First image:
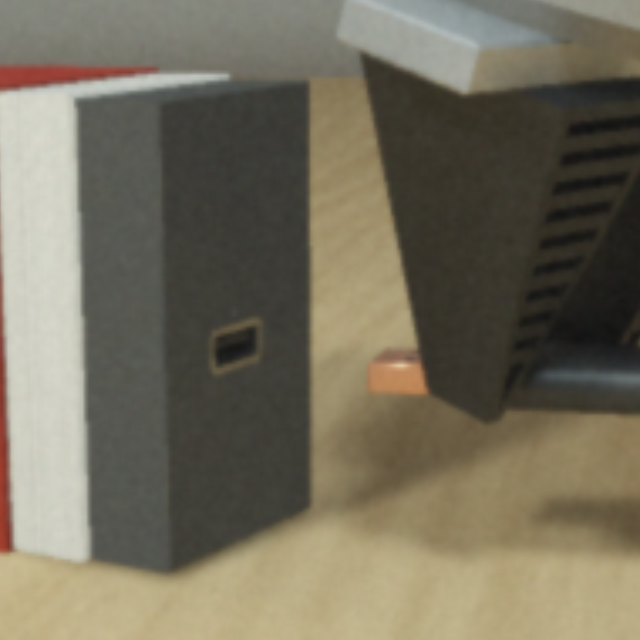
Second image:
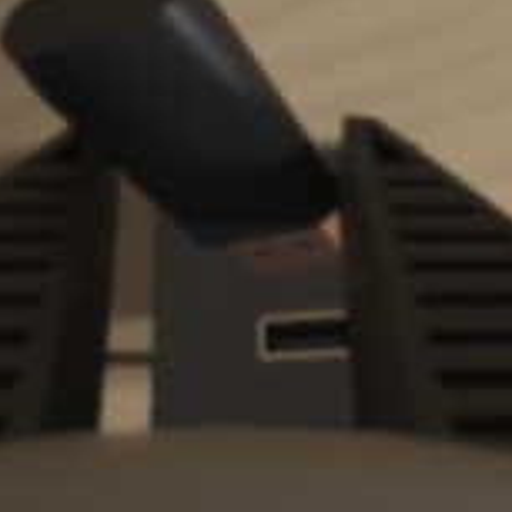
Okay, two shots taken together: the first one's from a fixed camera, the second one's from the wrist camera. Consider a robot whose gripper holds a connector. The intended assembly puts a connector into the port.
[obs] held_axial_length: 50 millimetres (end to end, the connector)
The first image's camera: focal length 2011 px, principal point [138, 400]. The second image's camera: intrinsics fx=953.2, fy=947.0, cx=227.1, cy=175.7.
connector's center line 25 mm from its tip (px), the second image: [215, 153]
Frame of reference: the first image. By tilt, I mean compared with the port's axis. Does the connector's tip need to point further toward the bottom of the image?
No
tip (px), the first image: [376, 369]
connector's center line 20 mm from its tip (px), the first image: [512, 374]
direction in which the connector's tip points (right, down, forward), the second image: [0.41, 0.46, 0.79]
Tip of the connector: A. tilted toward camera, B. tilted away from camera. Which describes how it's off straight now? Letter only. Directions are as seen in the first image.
A
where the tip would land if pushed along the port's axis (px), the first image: [232, 352]
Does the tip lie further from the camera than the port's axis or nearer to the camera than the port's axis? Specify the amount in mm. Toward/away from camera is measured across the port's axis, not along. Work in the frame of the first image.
1 mm nearer
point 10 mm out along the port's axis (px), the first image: [291, 352]
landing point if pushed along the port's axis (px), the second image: [314, 328]
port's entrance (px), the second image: [307, 334]
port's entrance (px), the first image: [236, 346]
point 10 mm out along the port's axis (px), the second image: [301, 307]
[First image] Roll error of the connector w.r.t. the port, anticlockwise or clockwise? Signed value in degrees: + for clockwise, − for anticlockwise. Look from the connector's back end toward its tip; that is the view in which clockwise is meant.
1
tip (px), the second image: [300, 251]
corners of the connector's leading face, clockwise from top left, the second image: [255, 244], [346, 225], [348, 259], [255, 276]
